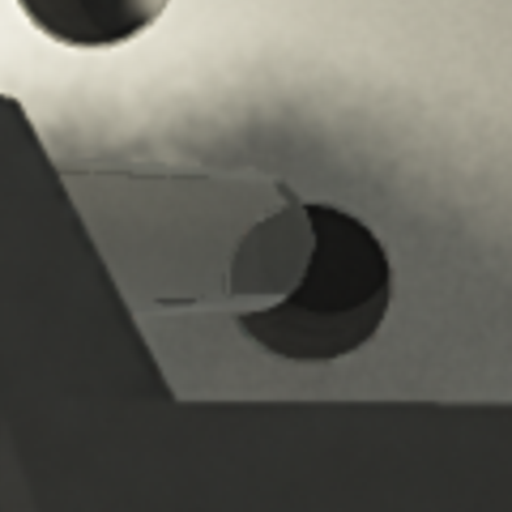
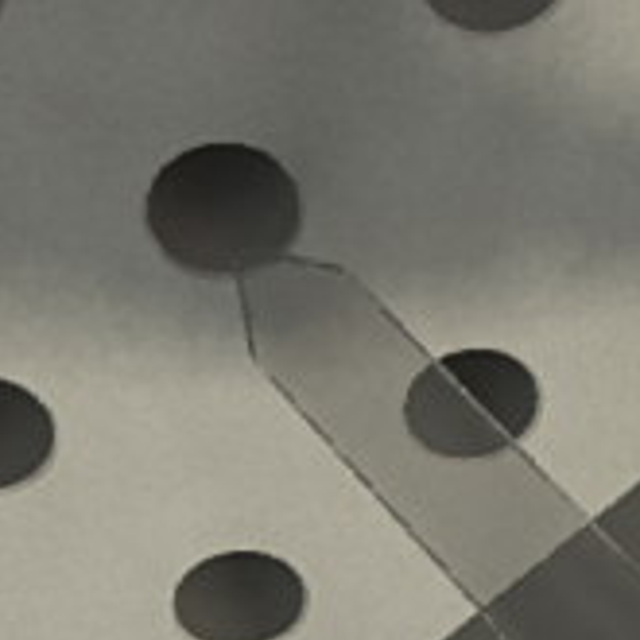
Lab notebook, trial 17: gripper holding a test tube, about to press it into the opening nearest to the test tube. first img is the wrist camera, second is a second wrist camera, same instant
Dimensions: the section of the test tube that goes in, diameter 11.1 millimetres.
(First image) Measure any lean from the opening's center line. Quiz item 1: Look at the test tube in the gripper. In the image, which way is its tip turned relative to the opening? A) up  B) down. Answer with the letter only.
B
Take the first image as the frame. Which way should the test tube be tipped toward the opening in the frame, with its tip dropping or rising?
rising
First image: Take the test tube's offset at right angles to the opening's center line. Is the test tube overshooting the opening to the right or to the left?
left
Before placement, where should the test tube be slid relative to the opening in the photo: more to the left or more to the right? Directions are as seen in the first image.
It should be slid more to the right.
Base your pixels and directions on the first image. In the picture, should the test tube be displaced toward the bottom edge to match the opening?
Yes
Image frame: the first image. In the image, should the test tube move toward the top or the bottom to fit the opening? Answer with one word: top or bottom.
bottom
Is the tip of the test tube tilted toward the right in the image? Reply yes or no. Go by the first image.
yes
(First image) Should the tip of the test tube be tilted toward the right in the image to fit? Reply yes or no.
no
